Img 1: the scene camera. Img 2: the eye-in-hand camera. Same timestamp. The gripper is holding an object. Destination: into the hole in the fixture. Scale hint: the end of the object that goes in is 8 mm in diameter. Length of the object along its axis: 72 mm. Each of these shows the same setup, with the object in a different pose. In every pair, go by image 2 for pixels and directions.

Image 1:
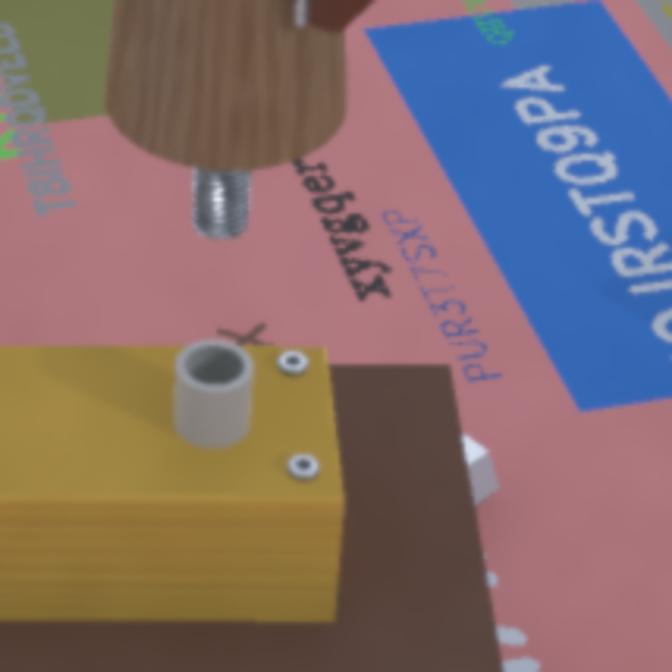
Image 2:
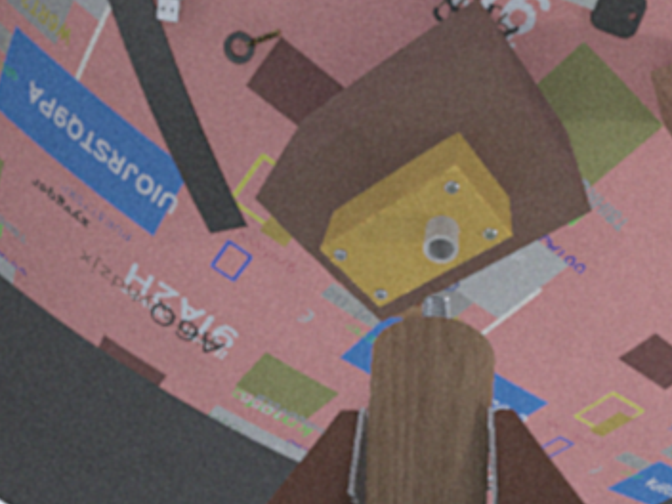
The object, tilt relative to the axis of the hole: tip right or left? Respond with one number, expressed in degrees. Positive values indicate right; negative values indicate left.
0
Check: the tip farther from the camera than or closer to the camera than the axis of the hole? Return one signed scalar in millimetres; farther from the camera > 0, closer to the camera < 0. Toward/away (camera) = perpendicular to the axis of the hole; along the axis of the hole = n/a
0
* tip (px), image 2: (436, 303)
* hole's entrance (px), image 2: (440, 249)

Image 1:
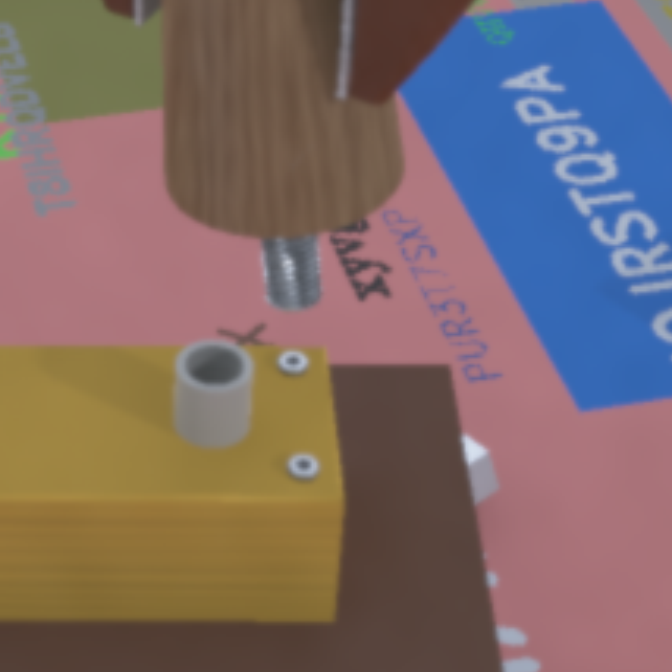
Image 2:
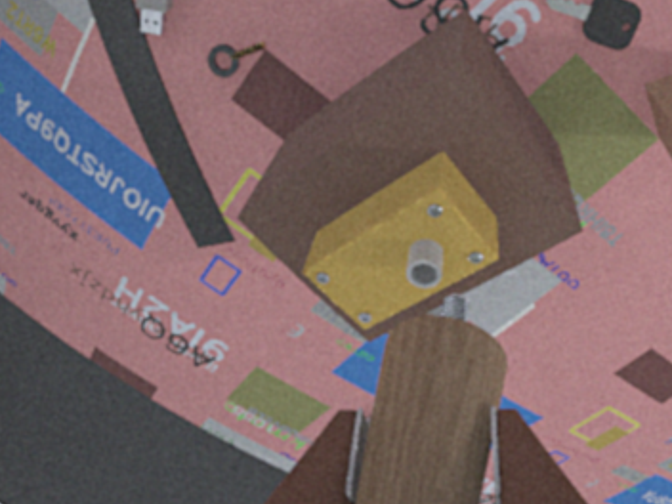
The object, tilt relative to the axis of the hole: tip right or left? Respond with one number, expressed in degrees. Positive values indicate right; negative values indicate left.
7
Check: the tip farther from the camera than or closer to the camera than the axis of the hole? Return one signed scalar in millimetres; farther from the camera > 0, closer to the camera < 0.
-4
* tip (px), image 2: (457, 303)
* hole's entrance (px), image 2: (423, 274)

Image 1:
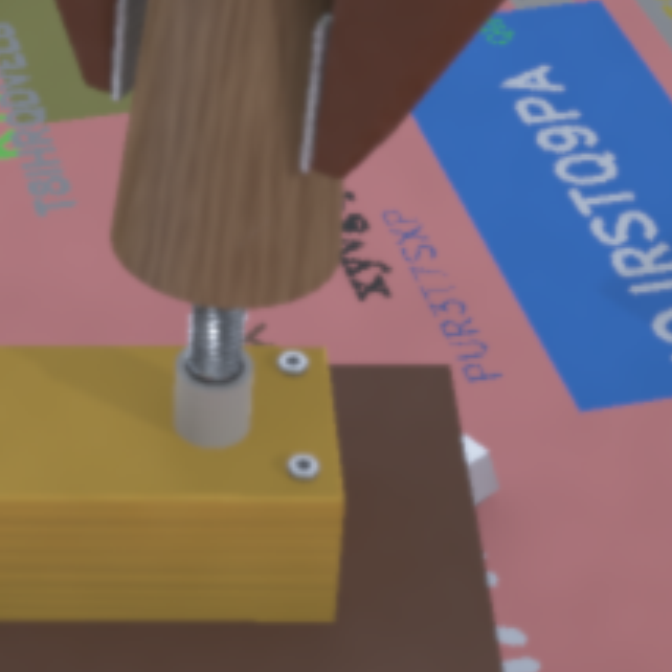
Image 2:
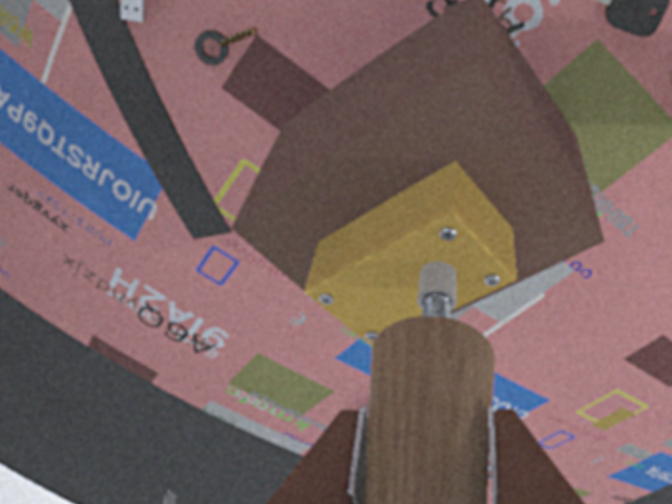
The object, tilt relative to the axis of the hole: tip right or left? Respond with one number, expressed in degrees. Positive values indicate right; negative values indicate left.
0
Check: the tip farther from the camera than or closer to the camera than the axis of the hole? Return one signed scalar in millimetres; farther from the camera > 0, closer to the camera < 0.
0
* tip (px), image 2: (436, 303)
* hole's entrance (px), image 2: (436, 302)

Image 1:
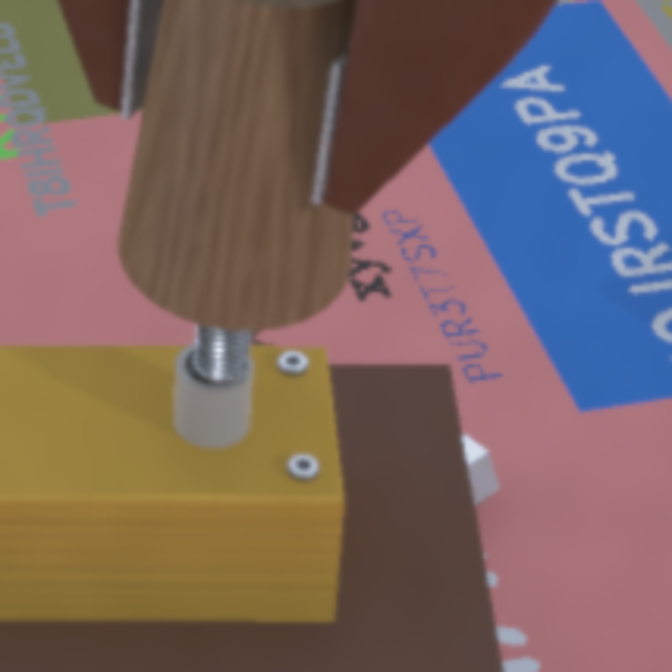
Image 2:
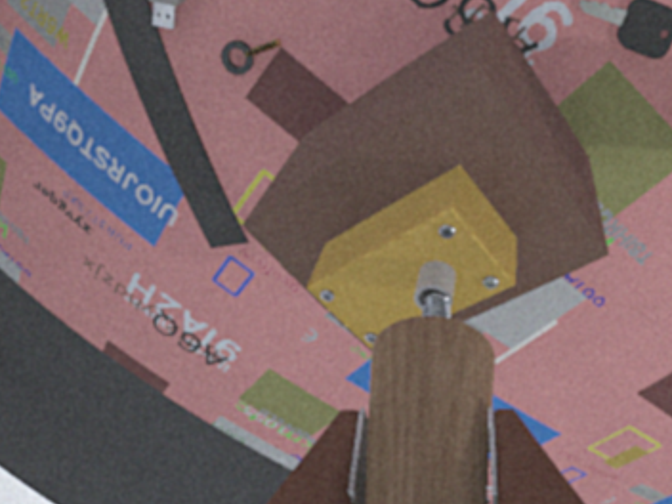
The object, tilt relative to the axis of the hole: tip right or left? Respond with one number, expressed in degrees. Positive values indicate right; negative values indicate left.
-4
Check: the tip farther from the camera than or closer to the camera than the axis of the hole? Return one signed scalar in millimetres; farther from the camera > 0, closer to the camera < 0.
0
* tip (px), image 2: (436, 303)
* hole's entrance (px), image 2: (433, 299)

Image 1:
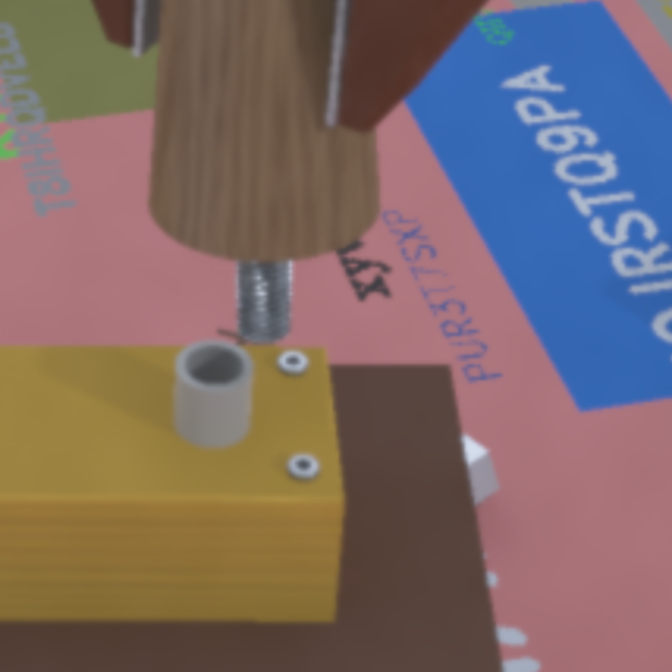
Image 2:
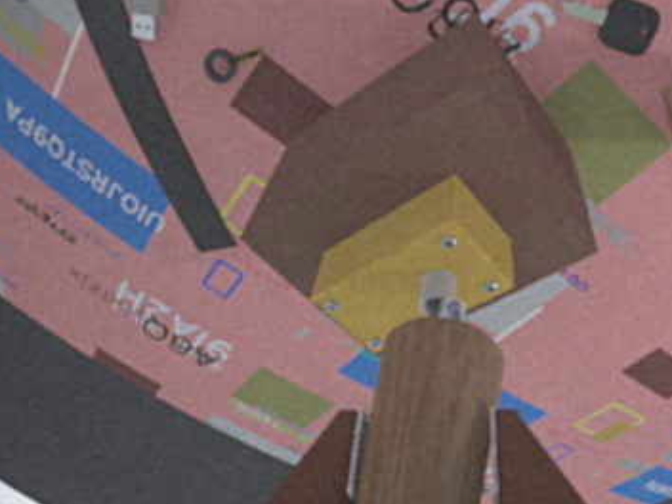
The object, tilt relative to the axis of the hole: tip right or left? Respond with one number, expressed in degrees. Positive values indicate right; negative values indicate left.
6
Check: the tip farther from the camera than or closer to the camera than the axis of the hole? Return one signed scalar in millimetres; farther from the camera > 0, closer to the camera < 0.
-6
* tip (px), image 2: (452, 308)
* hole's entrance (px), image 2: (437, 307)

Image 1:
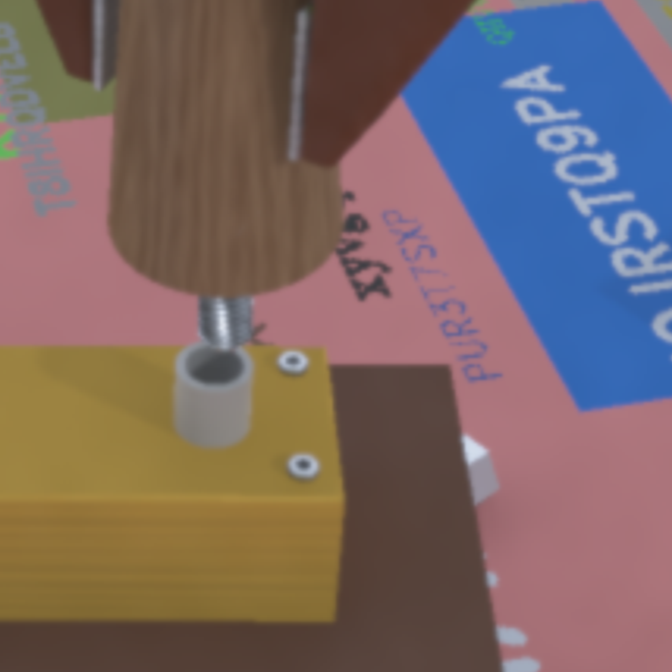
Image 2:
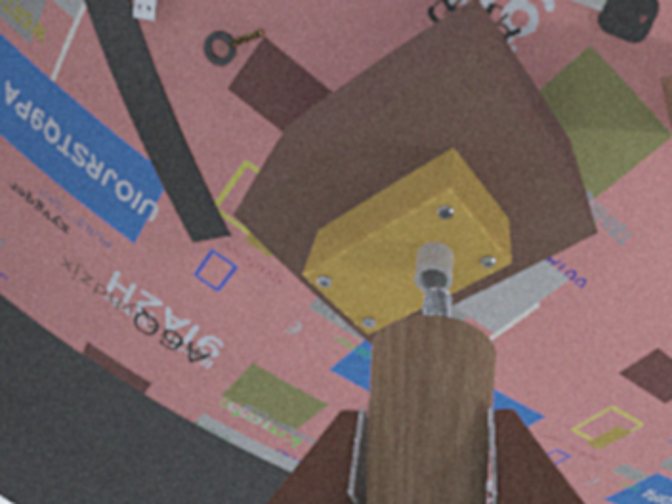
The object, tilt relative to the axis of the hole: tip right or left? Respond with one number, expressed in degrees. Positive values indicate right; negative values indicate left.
0
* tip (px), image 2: (437, 296)
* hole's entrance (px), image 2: (433, 280)
